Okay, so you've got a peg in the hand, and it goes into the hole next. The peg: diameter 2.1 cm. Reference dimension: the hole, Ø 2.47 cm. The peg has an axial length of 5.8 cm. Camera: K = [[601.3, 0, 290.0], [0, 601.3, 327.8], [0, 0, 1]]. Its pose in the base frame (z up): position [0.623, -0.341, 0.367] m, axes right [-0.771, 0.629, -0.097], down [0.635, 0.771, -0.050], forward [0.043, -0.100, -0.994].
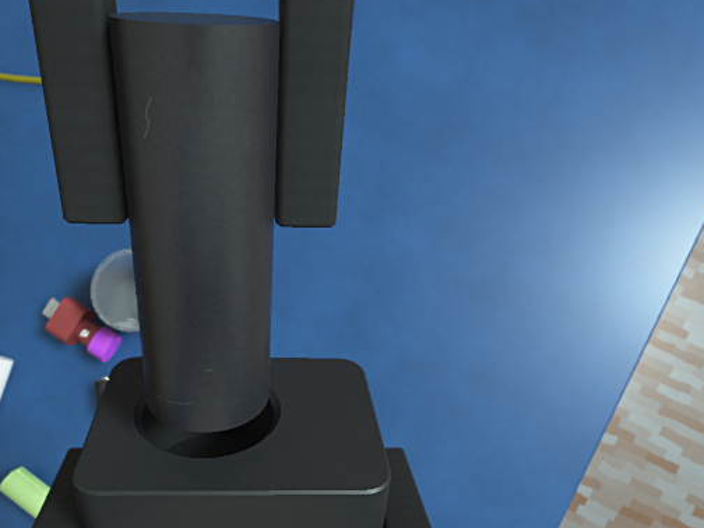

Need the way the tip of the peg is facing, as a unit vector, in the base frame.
[0.60, 0.59, -0.54]

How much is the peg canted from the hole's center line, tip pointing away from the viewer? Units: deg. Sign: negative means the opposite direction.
0

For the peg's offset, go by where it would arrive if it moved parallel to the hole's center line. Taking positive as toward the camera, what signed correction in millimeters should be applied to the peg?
-5.2 mm

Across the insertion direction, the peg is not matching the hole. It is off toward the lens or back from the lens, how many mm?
Toward the lens, 5.2 mm.

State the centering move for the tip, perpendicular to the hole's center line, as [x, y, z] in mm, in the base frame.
[-0.9, -3.0, -4.2]

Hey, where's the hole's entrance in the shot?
(208, 408)

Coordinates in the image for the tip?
(208, 392)

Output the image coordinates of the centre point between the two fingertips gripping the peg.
(203, 215)

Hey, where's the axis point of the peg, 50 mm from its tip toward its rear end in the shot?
(198, 84)

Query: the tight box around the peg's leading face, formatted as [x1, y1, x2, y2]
[146, 359, 268, 431]

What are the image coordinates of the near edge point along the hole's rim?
(209, 453)

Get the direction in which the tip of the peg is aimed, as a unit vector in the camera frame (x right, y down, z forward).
[-0.04, 0.86, 0.50]

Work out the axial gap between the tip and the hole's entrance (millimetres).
7.4 mm

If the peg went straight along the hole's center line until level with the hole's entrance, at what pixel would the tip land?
(209, 425)

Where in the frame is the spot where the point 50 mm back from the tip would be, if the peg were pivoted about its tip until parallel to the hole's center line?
(197, 84)

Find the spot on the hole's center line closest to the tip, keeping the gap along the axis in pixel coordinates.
(207, 375)

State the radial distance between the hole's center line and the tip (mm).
5.2 mm
